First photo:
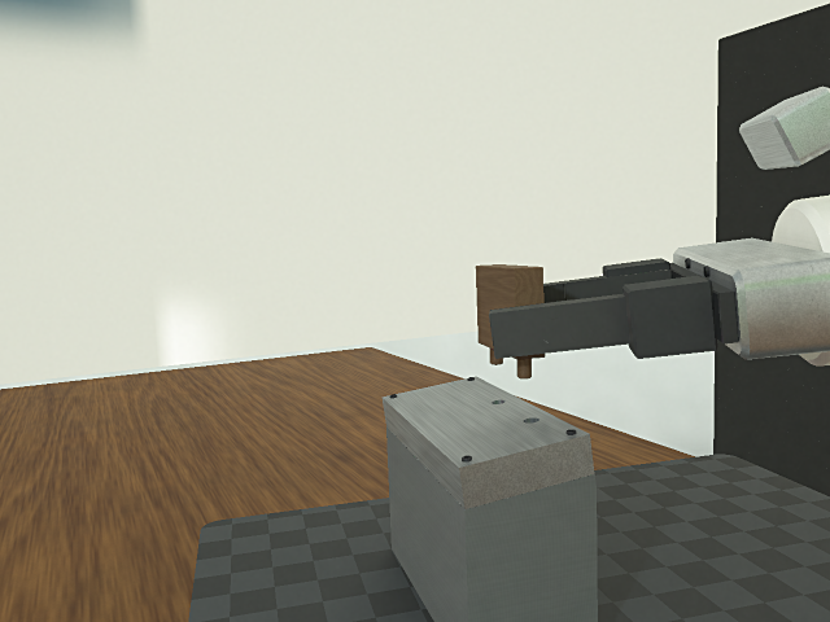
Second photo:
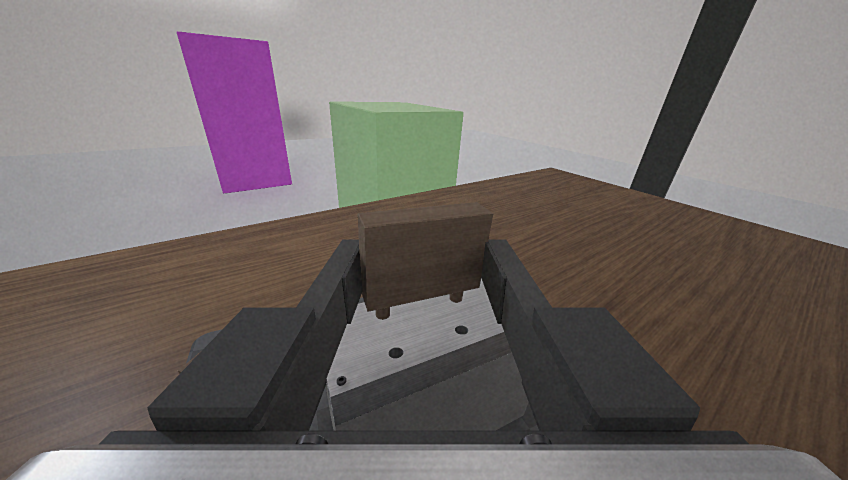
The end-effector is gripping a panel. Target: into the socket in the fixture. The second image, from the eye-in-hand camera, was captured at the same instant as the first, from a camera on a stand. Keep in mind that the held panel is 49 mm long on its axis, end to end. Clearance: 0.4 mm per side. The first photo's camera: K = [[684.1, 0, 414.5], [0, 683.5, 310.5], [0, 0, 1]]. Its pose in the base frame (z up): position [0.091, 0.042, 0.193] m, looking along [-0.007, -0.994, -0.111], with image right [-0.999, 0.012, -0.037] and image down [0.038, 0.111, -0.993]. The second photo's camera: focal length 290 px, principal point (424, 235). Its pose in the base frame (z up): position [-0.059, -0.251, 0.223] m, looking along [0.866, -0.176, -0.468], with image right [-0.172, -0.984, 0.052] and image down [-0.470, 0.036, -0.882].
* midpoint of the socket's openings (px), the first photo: (513, 410)
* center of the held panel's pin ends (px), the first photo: (509, 370)
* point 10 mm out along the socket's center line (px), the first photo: (511, 390)
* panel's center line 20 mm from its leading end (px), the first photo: (508, 328)
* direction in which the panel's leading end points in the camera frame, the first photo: [0.04, 0.99, 0.10]
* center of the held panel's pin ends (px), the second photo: (421, 307)
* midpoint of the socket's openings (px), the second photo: (430, 340)
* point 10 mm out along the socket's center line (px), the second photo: (430, 324)
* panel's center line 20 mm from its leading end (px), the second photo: (423, 272)
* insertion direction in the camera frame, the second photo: [0.00, 0.93, 0.38]
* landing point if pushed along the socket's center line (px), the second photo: (421, 341)
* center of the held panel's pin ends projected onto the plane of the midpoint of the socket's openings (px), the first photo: (515, 413)
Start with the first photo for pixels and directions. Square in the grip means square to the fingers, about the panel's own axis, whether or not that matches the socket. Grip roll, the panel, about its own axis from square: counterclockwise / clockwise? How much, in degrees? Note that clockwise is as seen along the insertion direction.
22 deg counterclockwise
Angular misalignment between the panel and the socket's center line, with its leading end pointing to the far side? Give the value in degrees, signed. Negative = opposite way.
-3
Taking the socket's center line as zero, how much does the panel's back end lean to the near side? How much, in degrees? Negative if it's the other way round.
-3
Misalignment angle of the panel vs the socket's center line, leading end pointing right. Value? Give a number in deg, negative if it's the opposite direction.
-6
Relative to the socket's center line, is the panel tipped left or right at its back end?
right
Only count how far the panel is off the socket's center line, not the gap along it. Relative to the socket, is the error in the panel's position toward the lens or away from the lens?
Toward the lens
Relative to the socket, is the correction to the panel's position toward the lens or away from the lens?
Away from the lens
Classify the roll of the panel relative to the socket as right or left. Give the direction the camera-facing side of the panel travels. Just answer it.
left
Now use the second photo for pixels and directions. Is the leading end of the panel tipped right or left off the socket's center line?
left
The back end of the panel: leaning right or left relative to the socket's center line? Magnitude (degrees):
4 deg right
